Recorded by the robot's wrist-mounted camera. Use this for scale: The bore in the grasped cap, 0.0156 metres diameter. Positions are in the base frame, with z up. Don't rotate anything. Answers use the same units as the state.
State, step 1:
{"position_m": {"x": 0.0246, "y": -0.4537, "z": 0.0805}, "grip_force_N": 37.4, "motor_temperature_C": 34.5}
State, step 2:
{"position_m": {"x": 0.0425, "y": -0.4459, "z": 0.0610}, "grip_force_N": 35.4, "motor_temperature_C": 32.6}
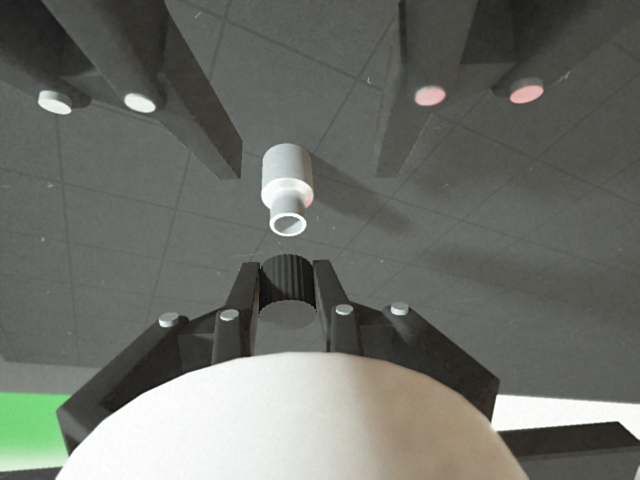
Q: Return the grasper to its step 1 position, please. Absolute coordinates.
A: {"x": 0.0246, "y": -0.4537, "z": 0.0805}
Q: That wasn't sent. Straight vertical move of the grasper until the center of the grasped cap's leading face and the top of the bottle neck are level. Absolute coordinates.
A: {"x": 0.0425, "y": -0.4459, "z": 0.0388}
